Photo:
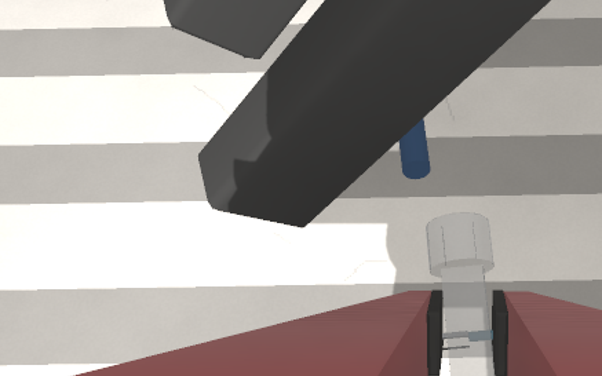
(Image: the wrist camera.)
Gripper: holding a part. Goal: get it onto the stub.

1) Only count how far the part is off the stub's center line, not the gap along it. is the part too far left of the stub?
no

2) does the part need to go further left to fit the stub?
yes

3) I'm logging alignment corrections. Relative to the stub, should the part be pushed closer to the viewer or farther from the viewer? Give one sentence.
It should be pushed closer to the viewer.

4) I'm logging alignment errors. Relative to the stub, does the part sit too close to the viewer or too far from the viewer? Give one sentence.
It sits too far from the viewer.

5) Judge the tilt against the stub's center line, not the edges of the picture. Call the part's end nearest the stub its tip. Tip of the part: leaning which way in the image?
Right

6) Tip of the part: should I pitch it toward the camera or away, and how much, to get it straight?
Away, 14°
